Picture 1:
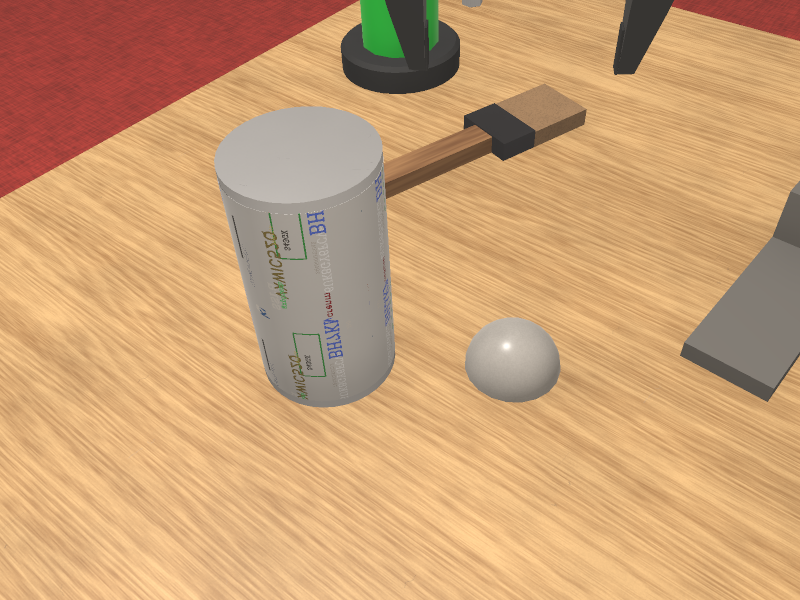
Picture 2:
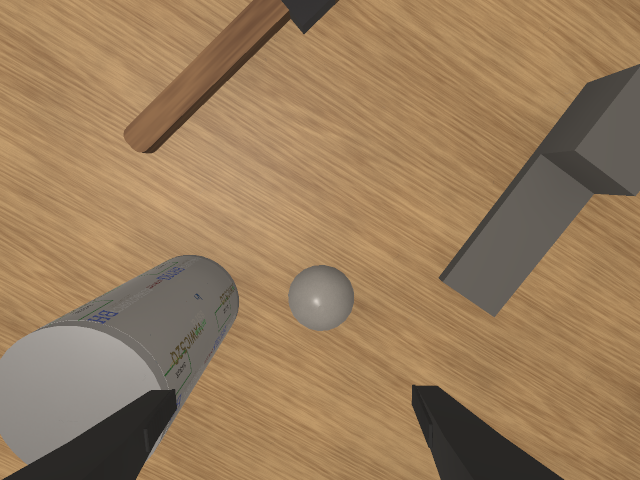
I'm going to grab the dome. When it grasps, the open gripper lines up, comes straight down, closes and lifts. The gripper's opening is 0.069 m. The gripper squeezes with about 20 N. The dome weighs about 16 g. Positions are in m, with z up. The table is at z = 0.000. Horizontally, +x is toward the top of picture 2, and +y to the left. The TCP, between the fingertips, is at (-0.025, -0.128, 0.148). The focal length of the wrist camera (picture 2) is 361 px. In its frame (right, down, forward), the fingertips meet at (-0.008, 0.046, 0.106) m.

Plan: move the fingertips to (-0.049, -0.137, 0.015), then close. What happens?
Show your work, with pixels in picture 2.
Open fingertips: (272, 312) and (375, 310)
Their height above the table: 0.015 m
Way in: clear.
The fingers overlap it by 0.008 m from their tips.
They meet a corner or a slope.
That's too steep for friction to hold.
Answer: It slips out of the fingers as they lift.

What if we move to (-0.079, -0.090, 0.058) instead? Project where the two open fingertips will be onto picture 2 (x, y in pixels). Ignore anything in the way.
(179, 389) and (301, 387)
